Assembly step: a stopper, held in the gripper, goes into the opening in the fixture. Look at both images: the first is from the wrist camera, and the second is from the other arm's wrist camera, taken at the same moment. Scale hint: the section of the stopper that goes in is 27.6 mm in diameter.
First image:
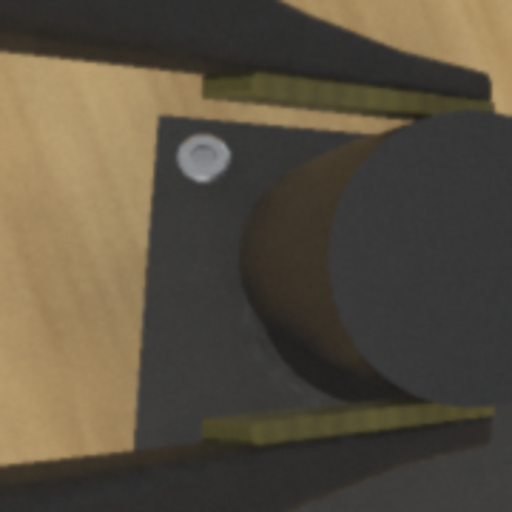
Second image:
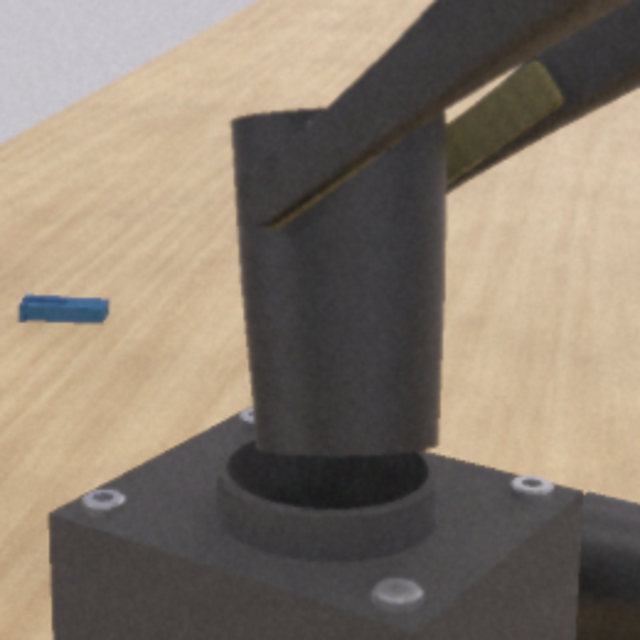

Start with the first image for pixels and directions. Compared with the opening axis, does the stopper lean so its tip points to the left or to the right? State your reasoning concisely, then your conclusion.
Tip at (344, 258)
30 mm back along its center line: (429, 258)
If it were straight, that would be at (379, 190)
The difference has a component of 56.4 px to the right
At about 9.86 px/mm, that's 56.4 / 9.86 = 5.7 mm
Its rear end leans asin(5.7 / 30) = 11° that way, so its tip points to the left
=> Left
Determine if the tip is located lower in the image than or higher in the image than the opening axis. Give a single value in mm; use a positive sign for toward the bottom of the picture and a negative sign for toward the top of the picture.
-2.7
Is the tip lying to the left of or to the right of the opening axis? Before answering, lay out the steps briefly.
Tip at (344, 258), opening at (379, 294)
Gap along the axis ≈ 5.2 mm
Pushed straight in, it lands at (339, 268)
Its miss has a component of 41.8 px to the left
Scale that way ≈ 8.48 px/mm
Offset = 41.8 / 8.48 = 4.9 mm
=> Left
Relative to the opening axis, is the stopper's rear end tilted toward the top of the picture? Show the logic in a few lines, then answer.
Tip at (344, 258)
30 mm back along its center line: (429, 258)
If it were straight, that would be at (379, 190)
The difference has a component of 59.6 px toward the bottom of the picture
At about 9.22 px/mm, that's 59.6 / 9.22 = 6.5 mm
Its rear end leans asin(6.5 / 30) = 13° that way, so its tip points toward the top of the picture
=> No
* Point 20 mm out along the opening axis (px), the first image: (404, 254)
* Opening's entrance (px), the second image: (327, 466)
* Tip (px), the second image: (347, 445)
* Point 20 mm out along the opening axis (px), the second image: (328, 329)
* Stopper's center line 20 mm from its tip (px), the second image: (342, 296)
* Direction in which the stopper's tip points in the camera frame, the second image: [0.03, 1.00, -0.04]
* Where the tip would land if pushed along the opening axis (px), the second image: (346, 481)
